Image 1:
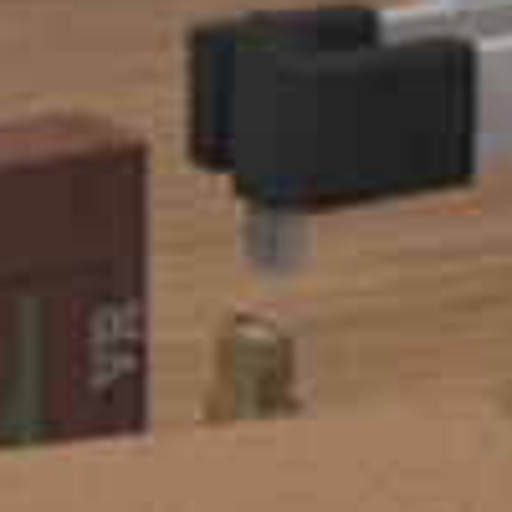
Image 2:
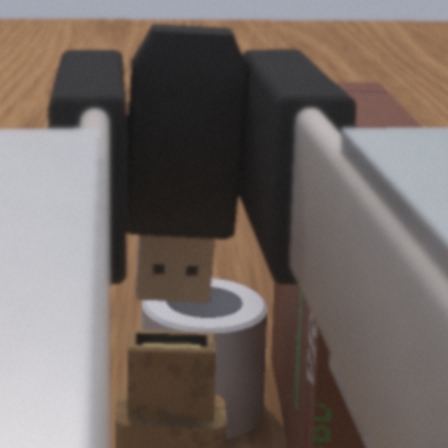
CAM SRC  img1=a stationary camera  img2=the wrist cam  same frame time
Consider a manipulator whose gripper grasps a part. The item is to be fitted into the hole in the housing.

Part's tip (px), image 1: (275, 270)
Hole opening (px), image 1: (254, 327)
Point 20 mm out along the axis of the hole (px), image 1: (256, 215)
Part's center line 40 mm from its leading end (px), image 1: (278, 40)
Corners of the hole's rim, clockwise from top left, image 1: (225, 319), (249, 315), (285, 334), (260, 339)
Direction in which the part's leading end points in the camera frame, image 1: [-0.03, 0.98, 0.18]
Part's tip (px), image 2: (171, 296)
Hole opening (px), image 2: (171, 339)
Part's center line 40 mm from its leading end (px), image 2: (190, 56)
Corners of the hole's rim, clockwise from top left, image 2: (135, 332), (207, 334), (208, 347), (134, 345)
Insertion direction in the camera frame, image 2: [0.00, 0.98, 0.22]
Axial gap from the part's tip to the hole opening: 9.6 mm
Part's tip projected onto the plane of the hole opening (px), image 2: (171, 350)
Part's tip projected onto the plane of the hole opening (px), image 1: (274, 323)
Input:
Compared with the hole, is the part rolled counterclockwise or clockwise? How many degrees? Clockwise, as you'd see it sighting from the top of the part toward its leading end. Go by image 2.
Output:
Counterclockwise, 4°
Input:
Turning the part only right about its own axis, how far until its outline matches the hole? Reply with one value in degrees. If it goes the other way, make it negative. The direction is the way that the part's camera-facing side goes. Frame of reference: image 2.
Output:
-4
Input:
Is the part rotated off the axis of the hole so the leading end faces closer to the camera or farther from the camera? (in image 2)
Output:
Farther
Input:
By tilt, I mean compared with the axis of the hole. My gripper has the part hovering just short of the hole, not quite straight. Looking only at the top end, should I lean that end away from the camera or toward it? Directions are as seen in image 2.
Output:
Away from the camera.
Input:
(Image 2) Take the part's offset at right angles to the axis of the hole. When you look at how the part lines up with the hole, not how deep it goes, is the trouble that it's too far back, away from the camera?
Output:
No
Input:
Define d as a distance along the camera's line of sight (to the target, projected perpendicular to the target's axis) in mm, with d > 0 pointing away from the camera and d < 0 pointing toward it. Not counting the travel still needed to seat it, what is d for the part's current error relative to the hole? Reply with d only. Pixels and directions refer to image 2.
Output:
-3.9
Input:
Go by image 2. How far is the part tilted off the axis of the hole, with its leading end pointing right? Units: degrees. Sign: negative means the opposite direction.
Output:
-3
